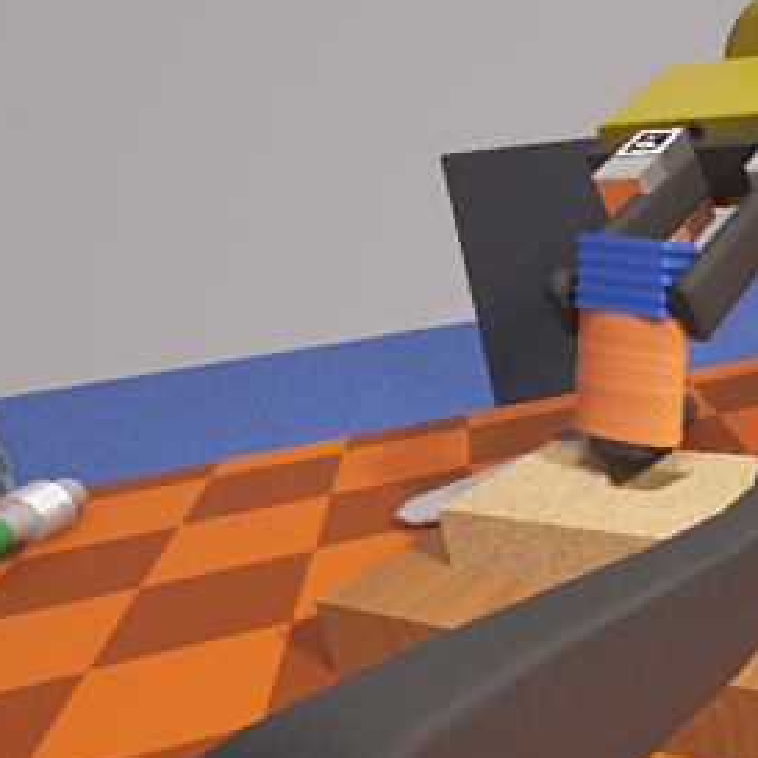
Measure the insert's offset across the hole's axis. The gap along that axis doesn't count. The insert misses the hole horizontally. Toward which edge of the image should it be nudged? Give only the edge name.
right
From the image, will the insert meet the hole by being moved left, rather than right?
No
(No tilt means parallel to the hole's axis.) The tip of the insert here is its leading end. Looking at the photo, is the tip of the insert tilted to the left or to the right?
To the left.
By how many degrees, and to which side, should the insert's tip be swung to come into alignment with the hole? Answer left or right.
13 degrees, right
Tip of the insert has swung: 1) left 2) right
1
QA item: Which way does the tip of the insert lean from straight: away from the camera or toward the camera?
The tip leans 7° toward the camera.
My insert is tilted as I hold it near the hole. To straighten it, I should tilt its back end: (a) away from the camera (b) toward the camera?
b
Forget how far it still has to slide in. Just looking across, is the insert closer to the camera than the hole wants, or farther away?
farther away
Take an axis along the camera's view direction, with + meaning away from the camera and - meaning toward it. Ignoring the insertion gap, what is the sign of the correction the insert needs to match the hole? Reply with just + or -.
-
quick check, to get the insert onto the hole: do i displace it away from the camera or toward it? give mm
toward the camera, 3.4 mm
